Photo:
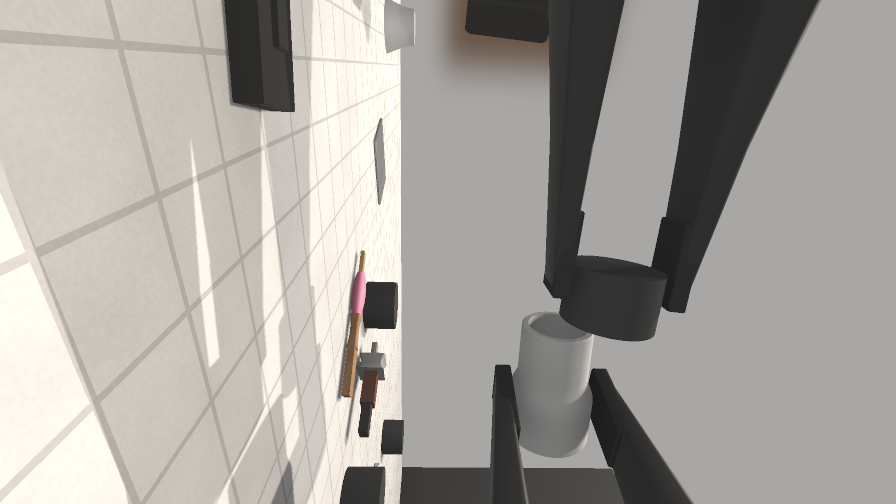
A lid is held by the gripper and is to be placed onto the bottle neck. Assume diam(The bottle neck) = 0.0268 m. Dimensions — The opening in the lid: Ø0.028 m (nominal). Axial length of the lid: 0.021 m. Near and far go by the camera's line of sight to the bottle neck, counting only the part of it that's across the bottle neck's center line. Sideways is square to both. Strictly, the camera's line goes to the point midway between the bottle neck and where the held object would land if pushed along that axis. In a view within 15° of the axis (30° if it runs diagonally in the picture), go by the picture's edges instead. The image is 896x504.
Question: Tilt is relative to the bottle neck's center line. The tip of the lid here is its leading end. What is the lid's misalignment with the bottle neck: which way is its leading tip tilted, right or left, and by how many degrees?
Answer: Left, 3 degrees
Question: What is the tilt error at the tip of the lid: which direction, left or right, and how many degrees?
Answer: Left, 3°
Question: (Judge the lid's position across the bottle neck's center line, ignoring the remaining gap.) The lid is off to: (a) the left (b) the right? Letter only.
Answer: b
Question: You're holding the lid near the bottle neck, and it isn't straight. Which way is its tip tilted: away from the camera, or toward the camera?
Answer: toward
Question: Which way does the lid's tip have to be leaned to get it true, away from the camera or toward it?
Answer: Away
